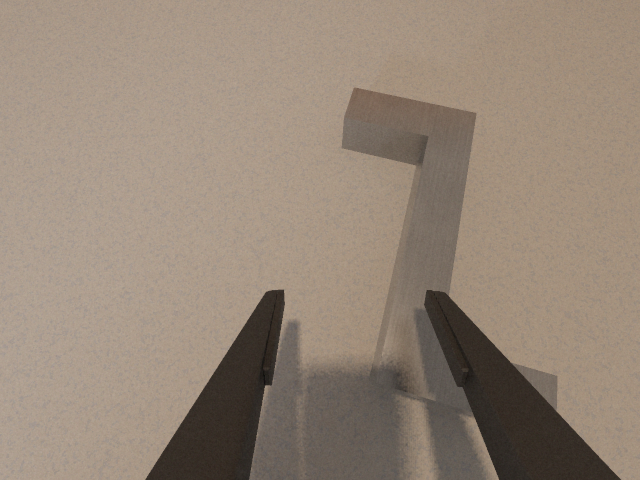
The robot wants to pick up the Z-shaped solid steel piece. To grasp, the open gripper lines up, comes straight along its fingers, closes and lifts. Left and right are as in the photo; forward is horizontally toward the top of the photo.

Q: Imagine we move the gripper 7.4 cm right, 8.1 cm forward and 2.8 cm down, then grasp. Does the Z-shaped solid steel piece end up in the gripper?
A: No.

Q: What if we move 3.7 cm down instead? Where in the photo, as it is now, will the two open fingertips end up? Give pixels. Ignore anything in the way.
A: [293, 317] and [401, 317]

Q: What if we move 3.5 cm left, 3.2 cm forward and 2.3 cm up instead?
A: [164, 172] and [316, 172]

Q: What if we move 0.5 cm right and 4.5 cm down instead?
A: [305, 320] and [407, 321]
